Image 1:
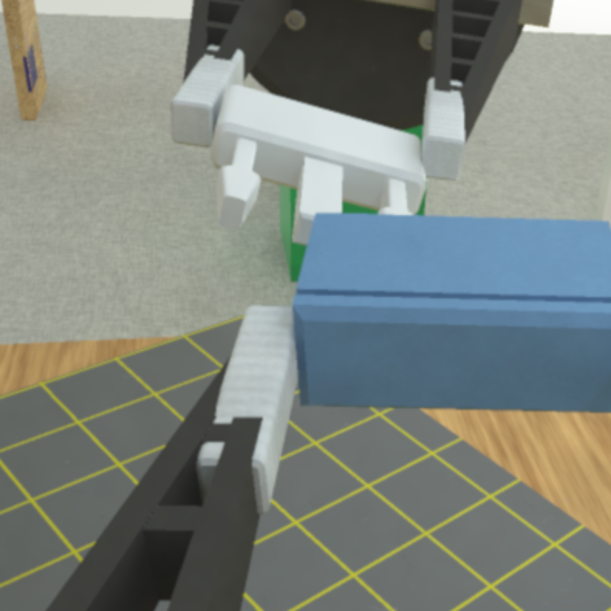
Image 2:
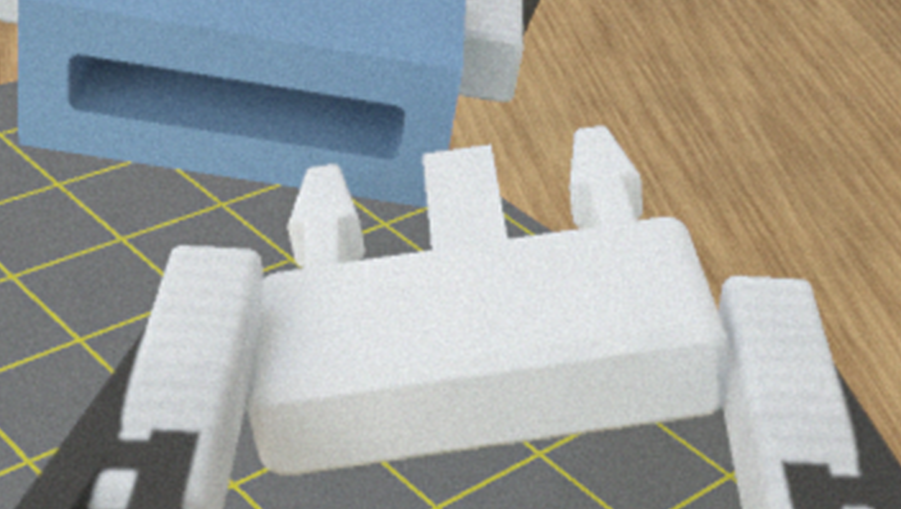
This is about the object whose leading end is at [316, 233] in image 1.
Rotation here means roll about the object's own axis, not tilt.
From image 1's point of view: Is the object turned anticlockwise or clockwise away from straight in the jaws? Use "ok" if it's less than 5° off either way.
Clockwise
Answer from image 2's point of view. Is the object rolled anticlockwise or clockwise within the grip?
Anticlockwise
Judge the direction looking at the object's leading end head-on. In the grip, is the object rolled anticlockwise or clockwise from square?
Clockwise
